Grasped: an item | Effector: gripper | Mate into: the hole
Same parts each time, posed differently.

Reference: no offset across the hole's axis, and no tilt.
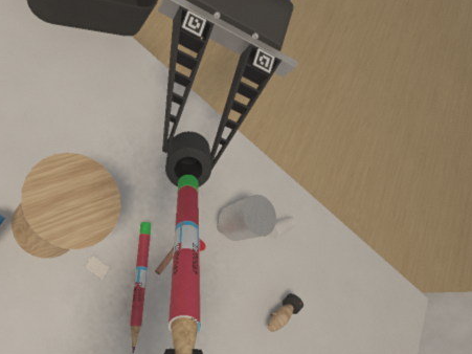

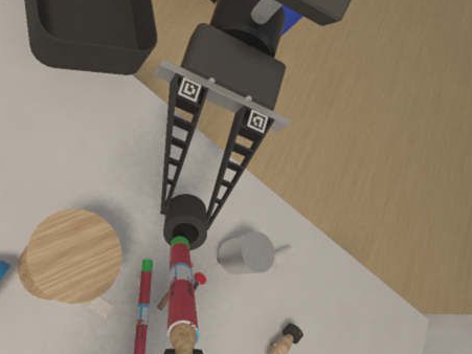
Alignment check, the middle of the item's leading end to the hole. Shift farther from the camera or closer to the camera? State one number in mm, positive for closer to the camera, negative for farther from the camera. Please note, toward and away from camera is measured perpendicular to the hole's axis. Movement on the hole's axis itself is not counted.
0.4
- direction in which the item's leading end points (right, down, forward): [0.00, -0.24, 0.97]

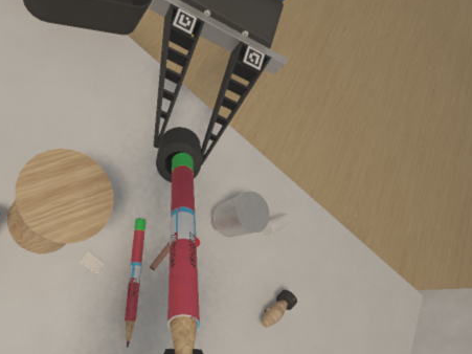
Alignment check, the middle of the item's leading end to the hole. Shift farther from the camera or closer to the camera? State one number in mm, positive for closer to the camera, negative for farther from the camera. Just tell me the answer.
-15.8
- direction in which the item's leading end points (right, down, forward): [0.01, -0.66, 0.75]

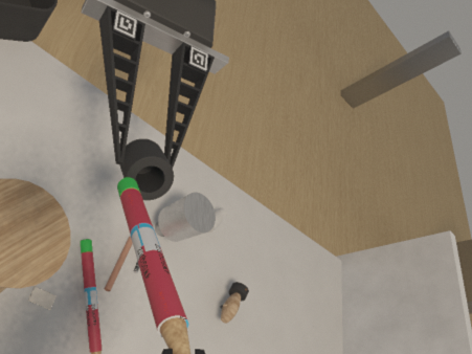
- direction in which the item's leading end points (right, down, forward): [-0.25, -0.54, 0.80]

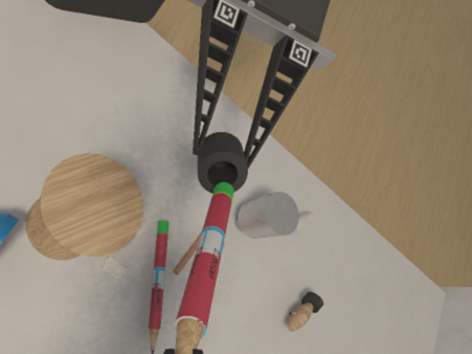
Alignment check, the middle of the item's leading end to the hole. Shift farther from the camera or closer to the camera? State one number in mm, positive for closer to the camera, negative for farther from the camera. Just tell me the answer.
10.5
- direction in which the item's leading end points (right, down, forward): [0.22, -0.52, 0.83]

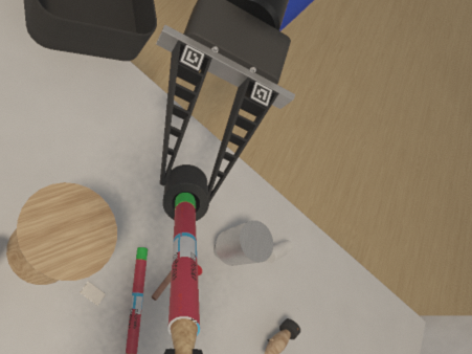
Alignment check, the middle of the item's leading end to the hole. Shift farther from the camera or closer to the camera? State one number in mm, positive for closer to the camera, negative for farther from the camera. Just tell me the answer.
-5.6
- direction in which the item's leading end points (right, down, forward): [0.03, -0.47, 0.88]

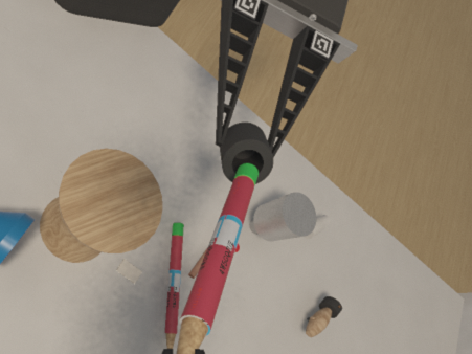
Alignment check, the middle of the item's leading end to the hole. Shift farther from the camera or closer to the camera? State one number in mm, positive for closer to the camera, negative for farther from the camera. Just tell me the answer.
3.2
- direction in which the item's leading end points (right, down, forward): [0.32, -0.60, 0.73]
